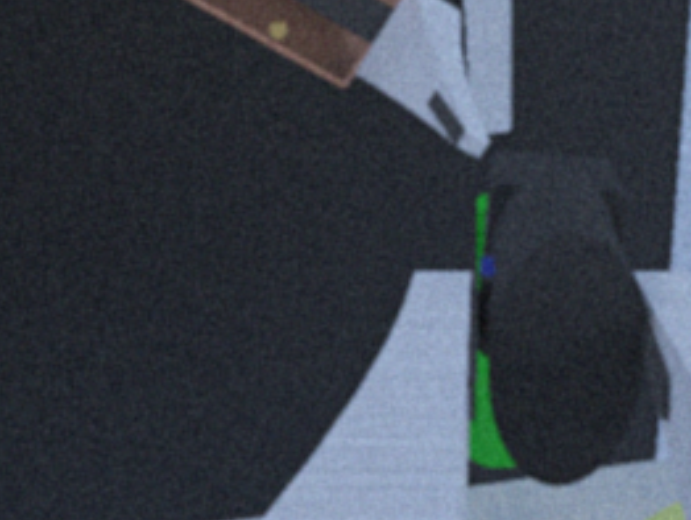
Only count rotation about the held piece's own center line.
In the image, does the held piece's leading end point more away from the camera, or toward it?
Away
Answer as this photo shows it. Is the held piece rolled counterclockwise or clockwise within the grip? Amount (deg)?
4 degrees clockwise
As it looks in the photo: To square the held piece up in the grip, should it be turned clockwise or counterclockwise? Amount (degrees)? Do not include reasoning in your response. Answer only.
4 degrees counterclockwise
